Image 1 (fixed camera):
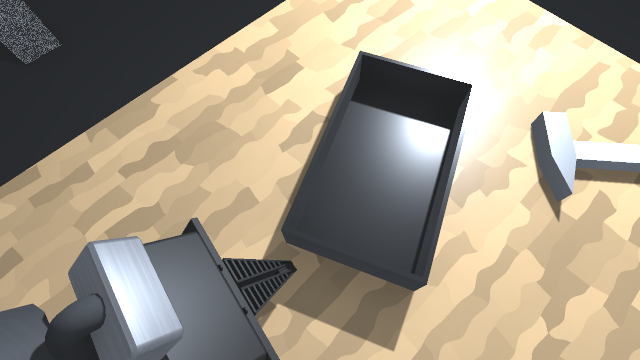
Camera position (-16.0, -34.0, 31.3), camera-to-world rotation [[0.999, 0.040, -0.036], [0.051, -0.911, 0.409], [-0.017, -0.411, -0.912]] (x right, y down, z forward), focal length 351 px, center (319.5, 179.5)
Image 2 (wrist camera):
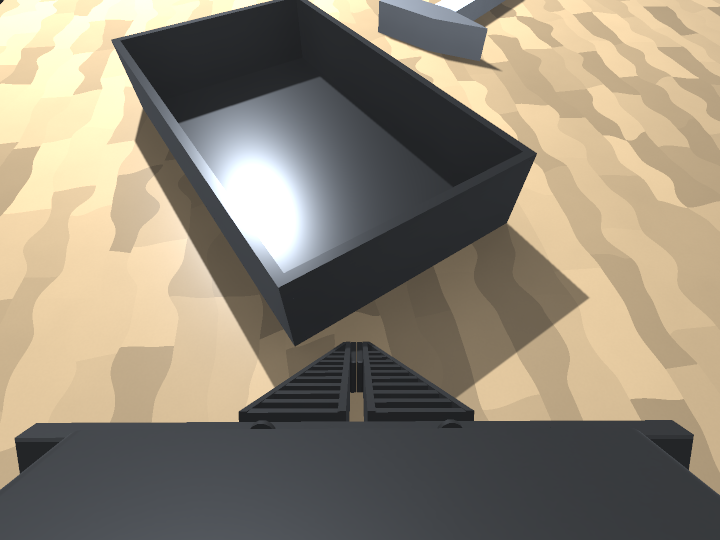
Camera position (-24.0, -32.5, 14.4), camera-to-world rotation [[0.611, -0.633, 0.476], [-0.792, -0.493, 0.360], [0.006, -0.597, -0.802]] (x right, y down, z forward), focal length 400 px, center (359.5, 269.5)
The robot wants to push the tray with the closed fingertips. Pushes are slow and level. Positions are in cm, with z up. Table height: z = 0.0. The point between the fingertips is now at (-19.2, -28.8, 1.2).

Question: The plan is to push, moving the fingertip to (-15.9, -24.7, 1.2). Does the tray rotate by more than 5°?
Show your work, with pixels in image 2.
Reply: The push goes from (356, 355) to (329, 246).
In image 2, it goes mostly up.
The center of mass is at (298, 137).
The push's line passes through the center of mass.
Pushing up, through the center of mass, slides it with almost no turn.
Answer: No
